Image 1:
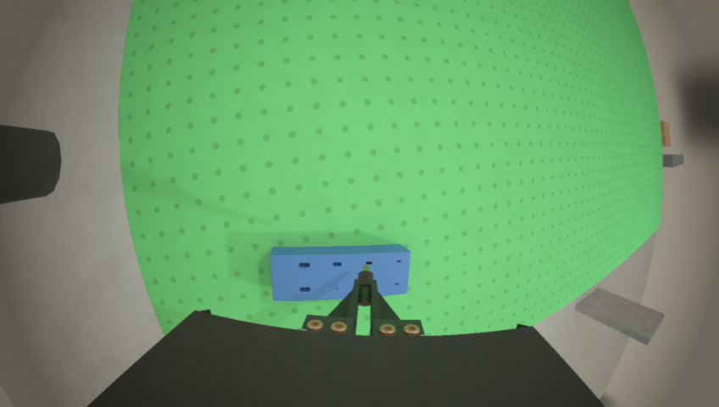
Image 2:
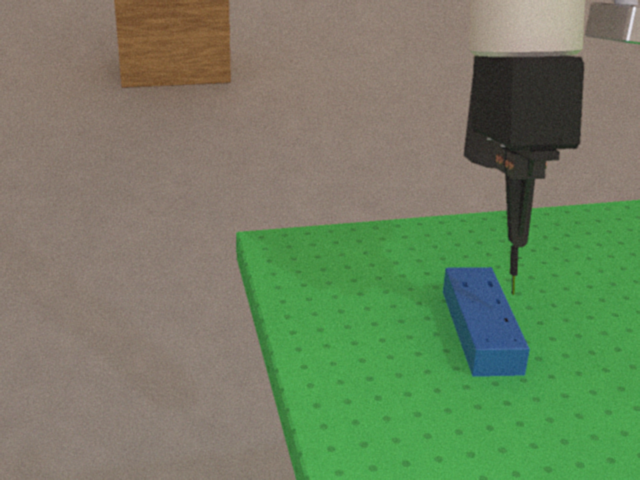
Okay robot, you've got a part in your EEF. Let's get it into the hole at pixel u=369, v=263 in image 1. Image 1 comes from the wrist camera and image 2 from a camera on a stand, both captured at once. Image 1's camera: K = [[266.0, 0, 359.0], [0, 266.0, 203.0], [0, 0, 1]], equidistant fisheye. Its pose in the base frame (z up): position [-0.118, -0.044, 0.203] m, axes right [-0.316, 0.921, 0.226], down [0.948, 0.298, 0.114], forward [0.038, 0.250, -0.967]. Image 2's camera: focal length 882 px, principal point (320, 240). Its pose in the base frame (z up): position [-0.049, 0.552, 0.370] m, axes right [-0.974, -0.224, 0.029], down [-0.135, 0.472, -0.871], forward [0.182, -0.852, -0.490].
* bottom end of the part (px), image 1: (366, 266)
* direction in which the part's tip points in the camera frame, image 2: [0.02, 0.97, 0.24]
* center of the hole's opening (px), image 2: (506, 320)
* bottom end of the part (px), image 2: (512, 294)
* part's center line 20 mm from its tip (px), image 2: (513, 266)
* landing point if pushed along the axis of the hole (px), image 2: (509, 314)
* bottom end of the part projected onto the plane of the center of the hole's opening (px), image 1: (360, 258)
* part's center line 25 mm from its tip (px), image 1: (365, 281)

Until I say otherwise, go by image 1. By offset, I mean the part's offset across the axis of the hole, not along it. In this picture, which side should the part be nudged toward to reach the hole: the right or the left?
It should be nudged toward the right.

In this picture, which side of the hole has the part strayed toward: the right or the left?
It has strayed toward the left.

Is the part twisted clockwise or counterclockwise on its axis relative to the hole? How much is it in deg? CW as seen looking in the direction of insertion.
Can't tell exactly from this view: probably between 27° clockwise and 16° counterclockwise. A closer look or another angle would help.
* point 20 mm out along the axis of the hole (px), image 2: (510, 296)
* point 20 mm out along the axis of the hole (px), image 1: (376, 272)

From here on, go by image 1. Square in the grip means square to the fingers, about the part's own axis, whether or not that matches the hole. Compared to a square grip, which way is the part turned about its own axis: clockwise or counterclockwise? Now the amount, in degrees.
Hard to tell from this view: somewhere between 16° clockwise and 27° counterclockwise. I'd look again from closer, or from another side.
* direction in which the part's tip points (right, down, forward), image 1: [0.04, -0.14, 0.99]

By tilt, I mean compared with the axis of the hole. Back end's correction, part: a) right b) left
a

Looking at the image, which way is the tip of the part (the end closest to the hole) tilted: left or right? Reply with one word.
right

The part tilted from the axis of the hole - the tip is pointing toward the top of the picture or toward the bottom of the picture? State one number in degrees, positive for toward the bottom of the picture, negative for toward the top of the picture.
-1
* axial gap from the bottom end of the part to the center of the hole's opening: 17.3 mm

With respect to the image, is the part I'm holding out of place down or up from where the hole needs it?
up

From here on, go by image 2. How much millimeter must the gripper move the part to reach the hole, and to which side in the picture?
1.6 mm to the left
